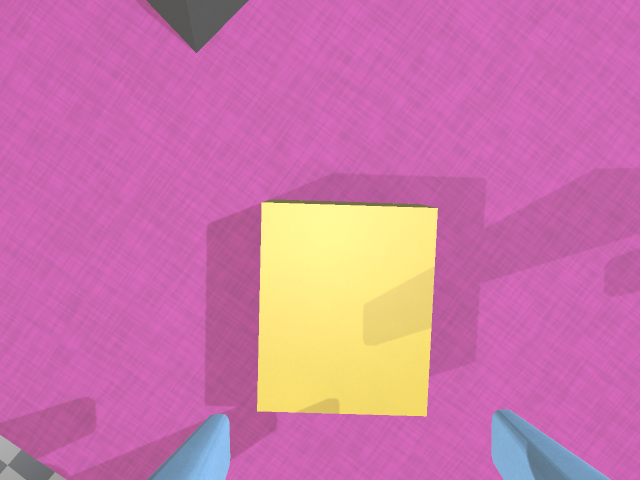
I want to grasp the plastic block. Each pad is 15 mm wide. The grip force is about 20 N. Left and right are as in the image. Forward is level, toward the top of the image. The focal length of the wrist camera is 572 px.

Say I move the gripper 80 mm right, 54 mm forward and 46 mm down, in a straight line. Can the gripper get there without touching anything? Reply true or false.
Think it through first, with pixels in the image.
Path of the gripper's tip: (360, 437) to (598, 212)
Height above the table: 89 mm to 42 mm
Nothing is in the way.
Answer: true

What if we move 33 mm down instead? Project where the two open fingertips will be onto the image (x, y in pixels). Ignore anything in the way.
(246, 391) and (459, 388)

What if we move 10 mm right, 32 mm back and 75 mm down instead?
(286, 431) and (456, 429)

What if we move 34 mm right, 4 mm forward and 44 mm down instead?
(355, 367) and (555, 364)

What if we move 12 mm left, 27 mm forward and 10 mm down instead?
(186, 325) and (436, 321)

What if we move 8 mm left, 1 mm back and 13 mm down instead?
(206, 421) and (447, 418)
